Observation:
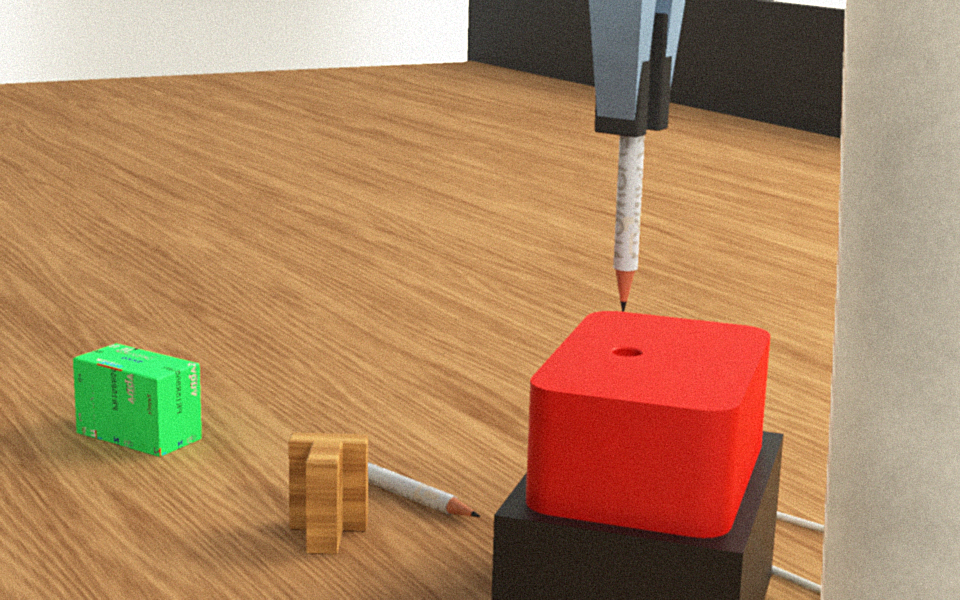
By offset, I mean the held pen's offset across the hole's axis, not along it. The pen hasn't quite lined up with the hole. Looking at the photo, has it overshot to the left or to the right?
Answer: It has overshot to the left.
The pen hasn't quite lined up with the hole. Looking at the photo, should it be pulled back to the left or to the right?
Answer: It should be pulled back to the right.
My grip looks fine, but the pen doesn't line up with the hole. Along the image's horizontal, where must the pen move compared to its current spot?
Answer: To the right of it.
